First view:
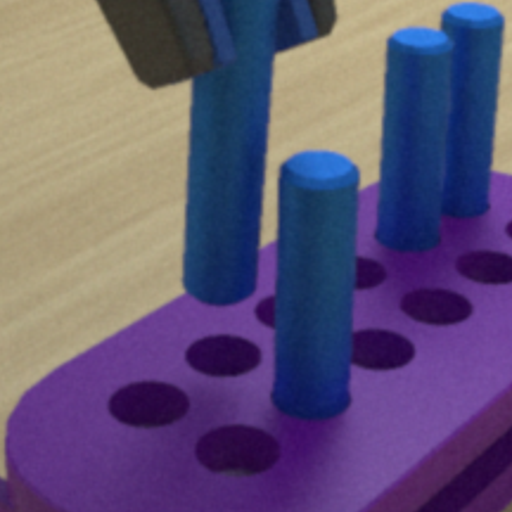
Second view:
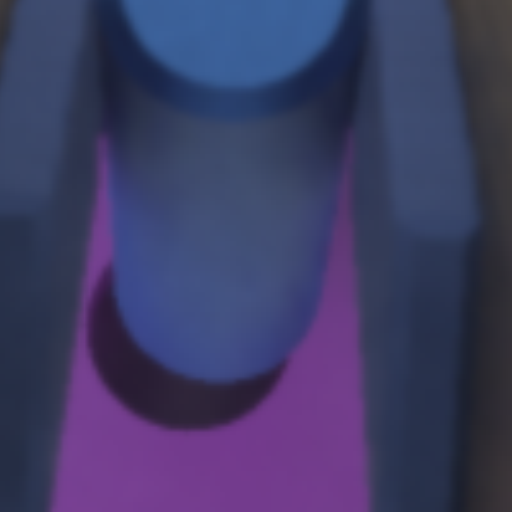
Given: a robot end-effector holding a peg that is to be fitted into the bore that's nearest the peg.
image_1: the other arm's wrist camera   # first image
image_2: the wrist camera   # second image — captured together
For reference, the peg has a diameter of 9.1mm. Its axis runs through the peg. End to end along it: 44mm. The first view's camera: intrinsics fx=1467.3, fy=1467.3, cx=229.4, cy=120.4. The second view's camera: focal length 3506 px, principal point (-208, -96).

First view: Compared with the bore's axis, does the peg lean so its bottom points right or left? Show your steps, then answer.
Bottom at (219, 289)
30 mm back along its center line: (233, 65)
If it were straight, that would be at (220, 58)
The difference has a component of 12.8 px right
At about 8.93 px/mm, that's 12.8 / 8.93 = 1.4 mm
Its tail end leans asin(1.4 / 30) = 3° that way, so its bottom points left
So: left
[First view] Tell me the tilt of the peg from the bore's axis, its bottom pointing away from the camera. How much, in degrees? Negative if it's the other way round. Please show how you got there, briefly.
If it were straight, the peg would be seen about 59° from end-on
It's seen about 56° from end-on
Its tail end leans 59 - 56 = 3° closer to the camera, so its bottom points farther from the camera
So: 3
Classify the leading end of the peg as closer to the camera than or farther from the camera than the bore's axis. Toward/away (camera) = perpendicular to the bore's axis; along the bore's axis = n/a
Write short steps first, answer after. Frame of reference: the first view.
Bottom at (219, 289), bore at (223, 355)
Gap along the axis ≈ 10.3 mm
Pushed straight in, it lands at (218, 361)
Its miss has a component of 5.7 px closer to the camera
Scale that way ≈ 4.47 px/mm
Offset = 5.7 / 4.47 = 1.3 mm
So: closer
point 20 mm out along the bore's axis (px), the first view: (224, 212)
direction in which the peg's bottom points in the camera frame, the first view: [-0.06, 0.88, 0.46]
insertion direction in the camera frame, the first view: [-0.01, 0.91, 0.41]
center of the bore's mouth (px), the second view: (189, 327)
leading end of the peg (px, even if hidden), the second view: (218, 283)
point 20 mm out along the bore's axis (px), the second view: (188, 262)
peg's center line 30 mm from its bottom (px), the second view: (227, 95)
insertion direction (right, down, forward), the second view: [0.11, 0.25, 0.96]
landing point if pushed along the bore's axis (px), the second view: (216, 316)
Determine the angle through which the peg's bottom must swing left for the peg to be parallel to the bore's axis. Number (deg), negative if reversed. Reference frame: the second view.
0
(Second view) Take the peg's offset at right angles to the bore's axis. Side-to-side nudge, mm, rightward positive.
-1.3 mm
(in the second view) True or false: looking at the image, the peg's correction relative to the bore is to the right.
False
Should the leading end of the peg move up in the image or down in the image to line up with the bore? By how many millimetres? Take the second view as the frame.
down, 0.5 mm
